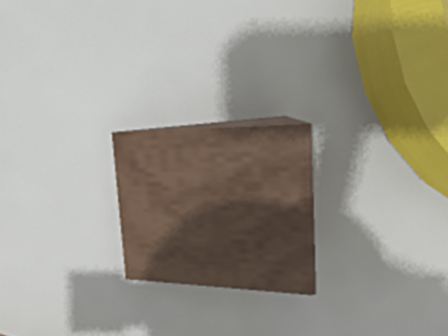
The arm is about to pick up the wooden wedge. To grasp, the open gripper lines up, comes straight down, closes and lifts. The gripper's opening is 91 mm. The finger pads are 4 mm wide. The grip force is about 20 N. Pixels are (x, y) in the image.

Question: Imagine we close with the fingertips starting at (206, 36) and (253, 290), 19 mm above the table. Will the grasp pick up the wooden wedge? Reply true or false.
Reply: true
